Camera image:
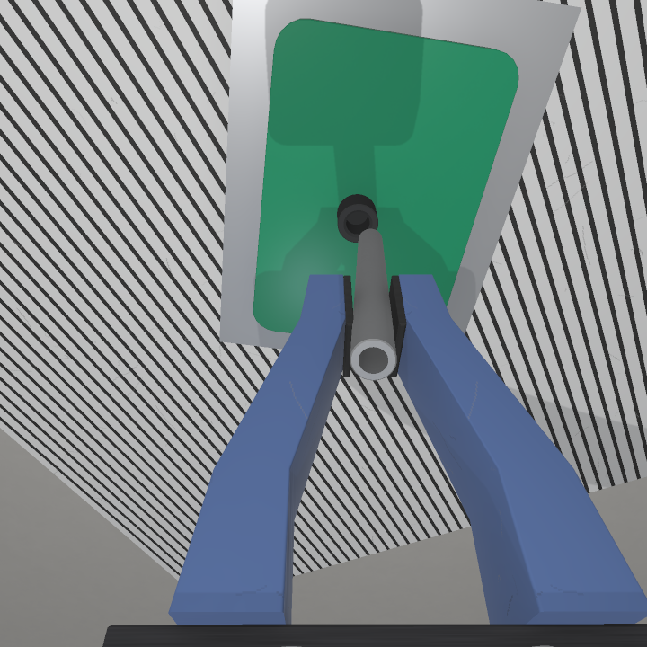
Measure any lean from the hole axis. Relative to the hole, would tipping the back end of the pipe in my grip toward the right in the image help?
Yes
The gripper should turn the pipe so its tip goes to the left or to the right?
So the tip goes to the left.
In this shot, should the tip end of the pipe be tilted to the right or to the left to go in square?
It should be tilted to the left.
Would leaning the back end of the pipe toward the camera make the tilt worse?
Yes
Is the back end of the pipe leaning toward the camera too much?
Yes
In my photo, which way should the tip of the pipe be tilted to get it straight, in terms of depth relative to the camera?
Toward the camera
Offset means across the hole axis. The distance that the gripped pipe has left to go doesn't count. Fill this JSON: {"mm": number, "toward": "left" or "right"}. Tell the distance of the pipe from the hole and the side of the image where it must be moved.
{"mm": 3.8, "toward": "left"}
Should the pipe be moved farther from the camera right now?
No
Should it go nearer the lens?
Yes
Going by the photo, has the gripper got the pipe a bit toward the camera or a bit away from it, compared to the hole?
A bit away from the camera, 2.8 mm.
